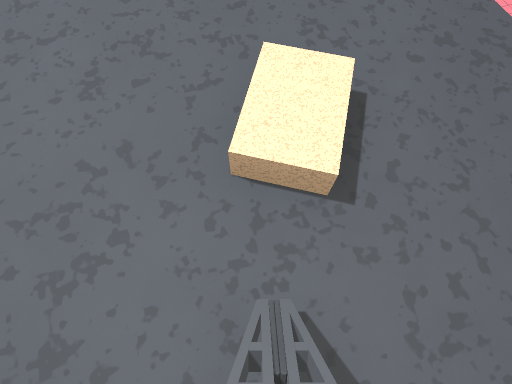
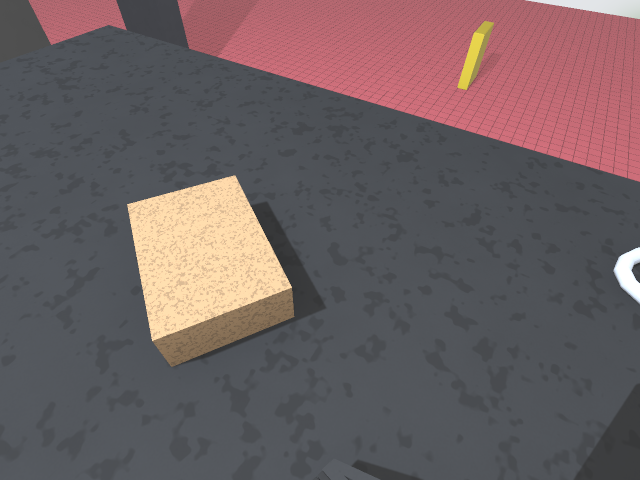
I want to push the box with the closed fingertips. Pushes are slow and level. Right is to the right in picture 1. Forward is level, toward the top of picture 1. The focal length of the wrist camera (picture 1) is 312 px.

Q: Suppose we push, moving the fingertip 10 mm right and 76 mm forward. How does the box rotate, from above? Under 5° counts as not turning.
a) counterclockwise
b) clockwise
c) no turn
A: c

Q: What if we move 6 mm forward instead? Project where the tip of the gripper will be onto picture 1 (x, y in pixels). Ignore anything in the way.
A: (273, 293)
